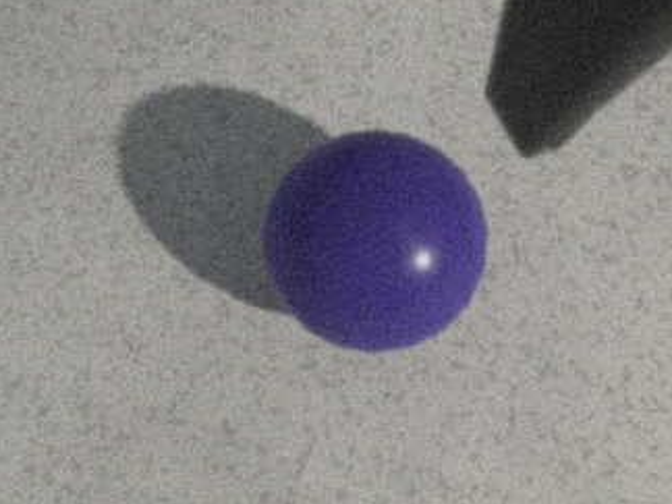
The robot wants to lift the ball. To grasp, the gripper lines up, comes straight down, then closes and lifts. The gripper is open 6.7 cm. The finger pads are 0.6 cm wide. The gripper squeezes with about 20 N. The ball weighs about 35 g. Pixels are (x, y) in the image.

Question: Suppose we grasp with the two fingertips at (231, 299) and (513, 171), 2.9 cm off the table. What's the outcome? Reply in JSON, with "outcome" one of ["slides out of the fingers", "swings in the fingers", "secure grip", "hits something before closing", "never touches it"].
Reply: {"outcome": "secure grip"}
